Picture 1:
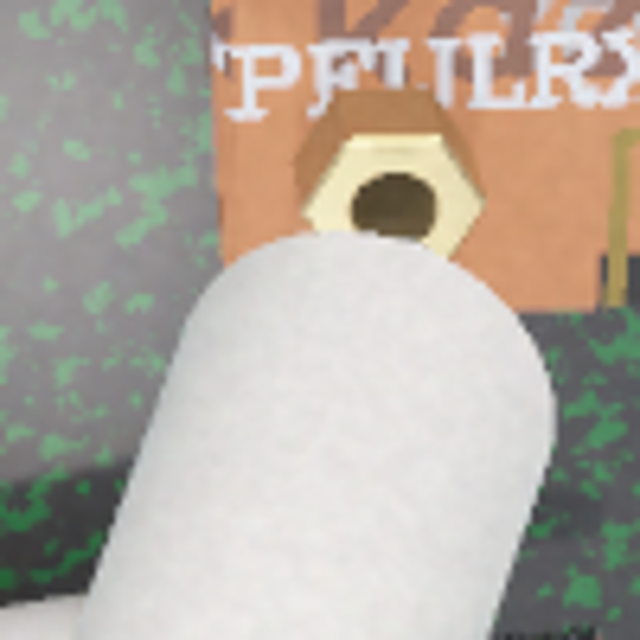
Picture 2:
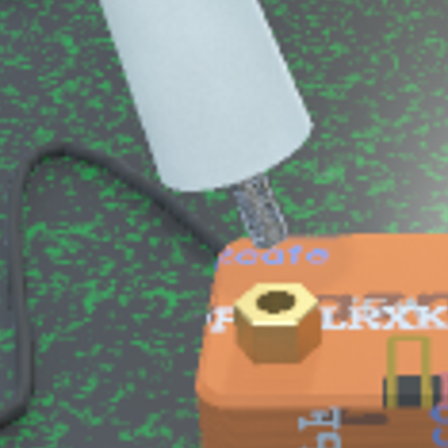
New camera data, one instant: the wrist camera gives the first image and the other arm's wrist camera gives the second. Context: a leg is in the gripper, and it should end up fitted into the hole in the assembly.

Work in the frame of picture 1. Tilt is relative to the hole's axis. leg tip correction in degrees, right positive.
-16

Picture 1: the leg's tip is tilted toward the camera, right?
no

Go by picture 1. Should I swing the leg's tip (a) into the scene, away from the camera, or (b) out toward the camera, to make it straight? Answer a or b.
b

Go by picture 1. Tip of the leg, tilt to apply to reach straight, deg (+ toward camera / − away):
6°

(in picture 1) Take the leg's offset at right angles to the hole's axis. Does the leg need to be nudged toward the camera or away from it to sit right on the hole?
Away from it
